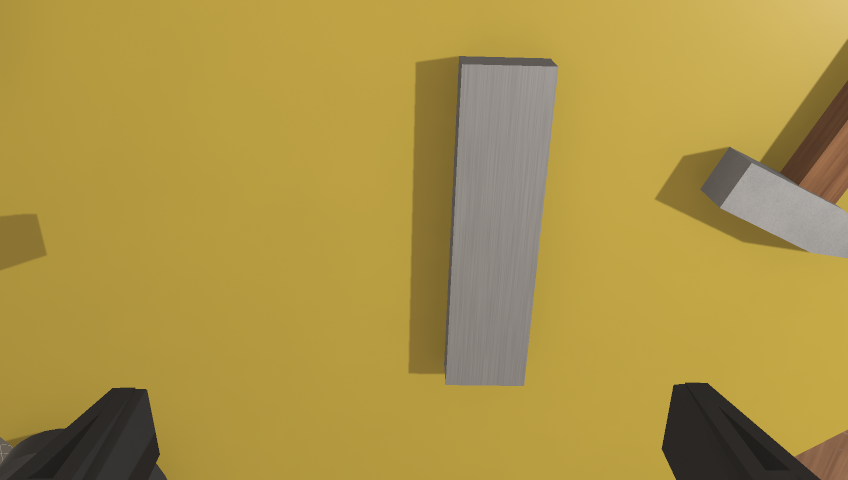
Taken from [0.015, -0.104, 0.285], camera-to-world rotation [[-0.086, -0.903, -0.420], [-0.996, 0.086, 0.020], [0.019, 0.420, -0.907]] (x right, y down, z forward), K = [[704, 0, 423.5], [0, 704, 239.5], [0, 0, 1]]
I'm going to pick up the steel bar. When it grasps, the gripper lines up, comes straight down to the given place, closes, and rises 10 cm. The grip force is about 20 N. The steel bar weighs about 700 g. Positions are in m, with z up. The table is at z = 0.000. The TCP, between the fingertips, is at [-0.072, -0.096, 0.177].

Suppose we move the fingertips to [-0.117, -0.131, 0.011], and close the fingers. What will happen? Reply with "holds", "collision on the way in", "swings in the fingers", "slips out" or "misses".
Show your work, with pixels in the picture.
Open fingertips: [387, 244] and [613, 243]
Their height above the table: 0.011 m
Way in: clear.
The fingers overlap it by 0.006 m from their tips.
Width at the pads: 0.036 m
Once gripped, the pads press on it head-on.
Weight: about 700 g
Center of mass: [494, 233], 0.004 m horizontally from the middle of where it's gripped
The pads can hold that.
Answer: holds
